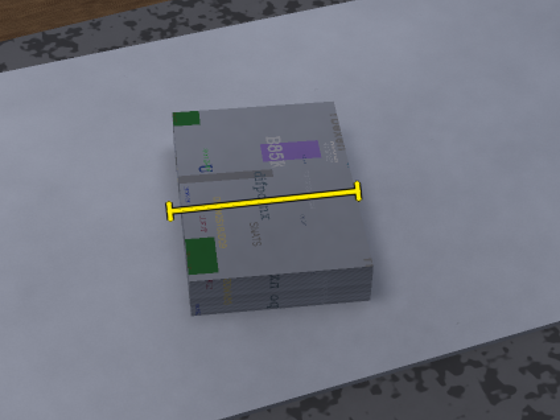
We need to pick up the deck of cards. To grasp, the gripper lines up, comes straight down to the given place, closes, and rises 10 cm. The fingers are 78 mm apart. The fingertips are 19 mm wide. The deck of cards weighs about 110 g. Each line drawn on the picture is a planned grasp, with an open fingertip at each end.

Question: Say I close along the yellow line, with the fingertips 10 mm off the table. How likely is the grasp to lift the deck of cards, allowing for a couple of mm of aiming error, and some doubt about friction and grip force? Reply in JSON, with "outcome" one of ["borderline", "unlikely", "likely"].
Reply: {"outcome": "likely"}
